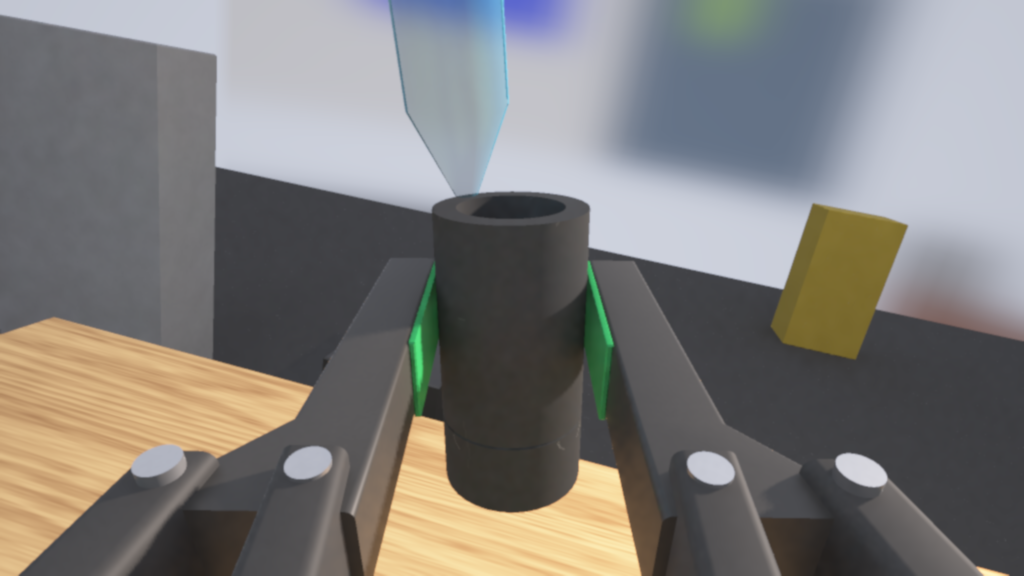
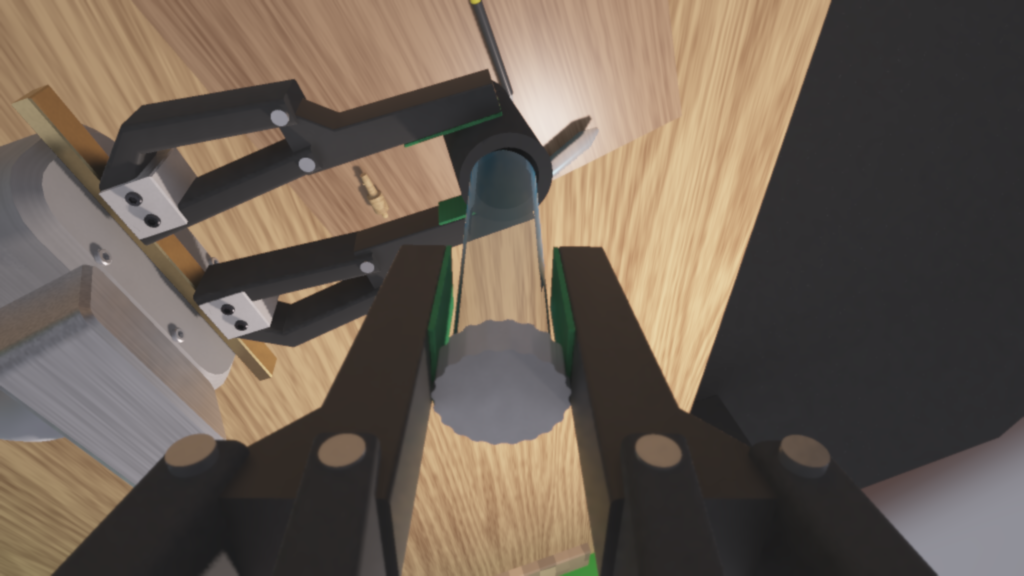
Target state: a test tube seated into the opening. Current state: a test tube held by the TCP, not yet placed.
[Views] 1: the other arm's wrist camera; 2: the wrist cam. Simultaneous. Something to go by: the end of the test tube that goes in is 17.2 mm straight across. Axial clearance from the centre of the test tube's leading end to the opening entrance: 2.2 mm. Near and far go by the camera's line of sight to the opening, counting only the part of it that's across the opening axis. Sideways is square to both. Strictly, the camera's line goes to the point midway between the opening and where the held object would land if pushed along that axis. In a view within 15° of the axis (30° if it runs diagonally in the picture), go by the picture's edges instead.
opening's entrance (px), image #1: x=511, y=206
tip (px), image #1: x=466, y=193
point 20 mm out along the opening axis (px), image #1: x=510, y=87
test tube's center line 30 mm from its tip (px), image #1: x=447, y=7
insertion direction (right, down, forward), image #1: [0.01, 0.94, 0.35]
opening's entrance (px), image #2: x=506, y=179
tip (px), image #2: x=503, y=157
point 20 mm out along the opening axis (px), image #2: x=522, y=211
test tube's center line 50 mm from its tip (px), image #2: x=502, y=254
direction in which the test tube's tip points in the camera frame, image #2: [-0.01, -0.60, 0.80]
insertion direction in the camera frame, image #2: [-0.21, -0.58, 0.79]
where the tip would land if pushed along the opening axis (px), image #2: x=501, y=154
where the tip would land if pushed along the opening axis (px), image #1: x=466, y=205
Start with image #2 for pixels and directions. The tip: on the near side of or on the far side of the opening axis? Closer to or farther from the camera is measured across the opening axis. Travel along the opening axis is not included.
near side
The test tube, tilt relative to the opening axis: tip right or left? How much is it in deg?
right, 11°
